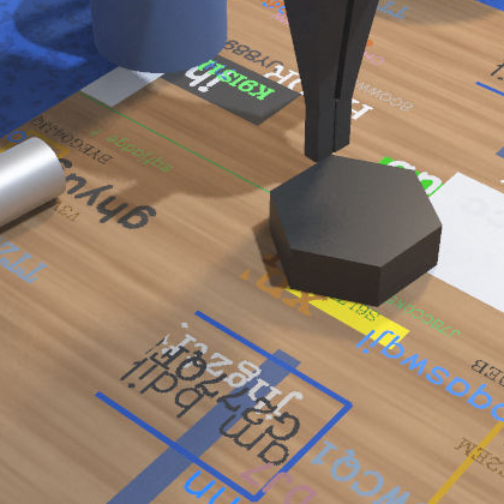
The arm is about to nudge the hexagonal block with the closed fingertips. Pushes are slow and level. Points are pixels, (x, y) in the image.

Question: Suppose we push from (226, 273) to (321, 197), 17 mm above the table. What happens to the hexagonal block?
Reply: It slides, and turns clockwise by about 35° (seen from above).
